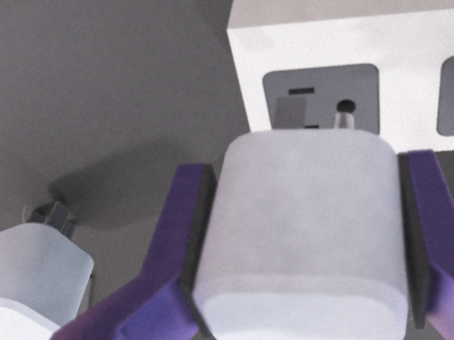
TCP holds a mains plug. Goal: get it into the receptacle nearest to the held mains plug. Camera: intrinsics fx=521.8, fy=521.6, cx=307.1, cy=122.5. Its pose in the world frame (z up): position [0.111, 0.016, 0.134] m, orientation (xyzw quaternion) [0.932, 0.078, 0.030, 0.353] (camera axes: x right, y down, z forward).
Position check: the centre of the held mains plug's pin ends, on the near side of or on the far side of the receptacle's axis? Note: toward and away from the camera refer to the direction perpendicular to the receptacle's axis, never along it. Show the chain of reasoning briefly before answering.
Tip at (317, 118), receptacle at (323, 108)
Gap along the axis ≈ 14.8 mm
Pushed straight in, it lands at (316, 79)
Its miss has a component of 29.5 px to the near side
Scale that way ≈ 3.09 px/mm
Offset = 29.5 / 3.09 = 9.5 mm
=> near side
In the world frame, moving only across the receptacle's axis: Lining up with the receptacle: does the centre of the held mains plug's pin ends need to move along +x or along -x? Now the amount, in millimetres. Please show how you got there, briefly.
Move right ≈ 1.6 mm, along [0.98, 0.21, 0.00]
Move to the far side ≈ 9.6 mm, along [0.21, -0.98, 0.00]
x: 1.6 × 0.98 + 9.6 × 0.21 = 3.6 mm
=> +x, 3.6 mm
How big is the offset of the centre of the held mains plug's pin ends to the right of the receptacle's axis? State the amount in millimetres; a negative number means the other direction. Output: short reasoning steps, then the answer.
Tip at (317, 118), receptacle at (323, 108)
Gap along the axis ≈ 14.8 mm
Pushed straight in, it lands at (316, 79)
Its miss has a component of 6.2 px left
Scale that way ≈ 3.93 px/mm
Offset = 6.2 / 3.93 = 1.6 mm
=> -1.6
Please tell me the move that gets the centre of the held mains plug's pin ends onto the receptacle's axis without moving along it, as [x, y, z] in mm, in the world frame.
[3.5, -9.0, 0.0]
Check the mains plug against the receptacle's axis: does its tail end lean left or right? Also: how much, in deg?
left, 4 deg
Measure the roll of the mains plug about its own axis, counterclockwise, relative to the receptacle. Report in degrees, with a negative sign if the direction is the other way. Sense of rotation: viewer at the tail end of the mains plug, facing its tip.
-1
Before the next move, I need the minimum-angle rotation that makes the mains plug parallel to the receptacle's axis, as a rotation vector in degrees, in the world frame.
[-5, 3, 0]
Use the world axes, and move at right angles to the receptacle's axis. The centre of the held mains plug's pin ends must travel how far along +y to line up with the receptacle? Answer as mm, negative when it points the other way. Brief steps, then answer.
Move right ≈ 1.6 mm, along [0.98, 0.21, 0.00]
Move to the far side ≈ 9.6 mm, along [0.21, -0.98, 0.00]
y: 1.6 × 0.21 + 9.6 × -0.98 = -9.1 mm
=> -9.1
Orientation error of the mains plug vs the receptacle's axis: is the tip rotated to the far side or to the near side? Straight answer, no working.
near side
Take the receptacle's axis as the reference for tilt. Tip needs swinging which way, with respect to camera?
Away from the camera.
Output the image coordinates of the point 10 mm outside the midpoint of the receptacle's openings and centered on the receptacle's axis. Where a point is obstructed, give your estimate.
(324, 134)
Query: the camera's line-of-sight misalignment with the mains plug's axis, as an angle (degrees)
45 deg
